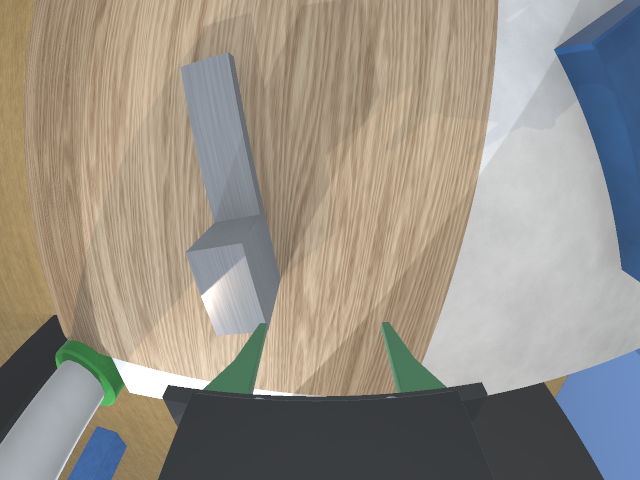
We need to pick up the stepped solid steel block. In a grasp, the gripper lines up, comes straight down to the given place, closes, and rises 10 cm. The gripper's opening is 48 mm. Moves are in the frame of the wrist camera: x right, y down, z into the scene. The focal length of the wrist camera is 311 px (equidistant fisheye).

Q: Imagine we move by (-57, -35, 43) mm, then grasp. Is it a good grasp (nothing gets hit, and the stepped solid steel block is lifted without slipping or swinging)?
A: Yes.
